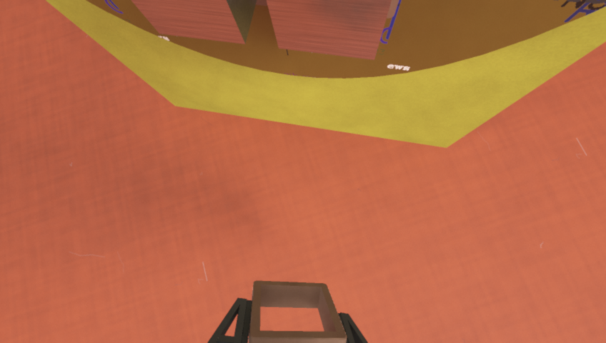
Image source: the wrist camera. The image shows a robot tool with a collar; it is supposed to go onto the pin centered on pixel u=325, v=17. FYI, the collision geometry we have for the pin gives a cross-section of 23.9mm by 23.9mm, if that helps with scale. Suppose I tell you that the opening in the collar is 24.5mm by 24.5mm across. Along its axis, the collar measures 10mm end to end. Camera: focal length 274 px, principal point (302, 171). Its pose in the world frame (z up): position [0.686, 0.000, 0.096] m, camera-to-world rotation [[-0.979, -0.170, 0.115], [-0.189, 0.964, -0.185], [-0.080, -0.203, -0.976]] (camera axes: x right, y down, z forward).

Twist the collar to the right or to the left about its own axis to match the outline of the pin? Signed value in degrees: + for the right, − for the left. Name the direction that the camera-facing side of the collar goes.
-16.0
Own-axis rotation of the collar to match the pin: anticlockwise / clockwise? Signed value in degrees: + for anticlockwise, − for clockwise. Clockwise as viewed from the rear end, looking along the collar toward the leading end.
+16.0
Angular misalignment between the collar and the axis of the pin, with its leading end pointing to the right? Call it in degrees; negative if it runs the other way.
-2.9
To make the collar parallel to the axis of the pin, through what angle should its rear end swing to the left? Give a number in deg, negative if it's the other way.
+2.9
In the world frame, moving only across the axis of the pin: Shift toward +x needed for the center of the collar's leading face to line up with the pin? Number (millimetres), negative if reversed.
+1
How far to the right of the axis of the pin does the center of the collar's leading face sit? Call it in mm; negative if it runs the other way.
+6
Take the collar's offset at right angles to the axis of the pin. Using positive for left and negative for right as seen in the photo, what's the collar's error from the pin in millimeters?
-6 mm
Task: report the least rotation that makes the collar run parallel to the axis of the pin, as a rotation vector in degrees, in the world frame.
[20, 0, -1]
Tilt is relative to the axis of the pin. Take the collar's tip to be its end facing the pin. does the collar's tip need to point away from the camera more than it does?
yes
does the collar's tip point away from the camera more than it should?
no
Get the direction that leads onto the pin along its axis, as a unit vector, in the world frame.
[0.00, -1.00, 0.00]
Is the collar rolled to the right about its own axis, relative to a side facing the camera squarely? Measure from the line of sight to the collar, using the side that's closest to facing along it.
yes
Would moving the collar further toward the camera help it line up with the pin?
Yes
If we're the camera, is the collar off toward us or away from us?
away from us
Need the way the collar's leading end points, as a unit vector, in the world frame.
[0.02, -0.94, 0.35]
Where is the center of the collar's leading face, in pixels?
(294, 305)
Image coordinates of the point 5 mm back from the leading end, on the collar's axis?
(293, 318)
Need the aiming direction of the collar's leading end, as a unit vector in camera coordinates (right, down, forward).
[0.13, -0.98, -0.16]
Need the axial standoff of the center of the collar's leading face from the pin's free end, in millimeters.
70
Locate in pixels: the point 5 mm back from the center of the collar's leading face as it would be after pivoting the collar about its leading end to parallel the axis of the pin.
(292, 320)
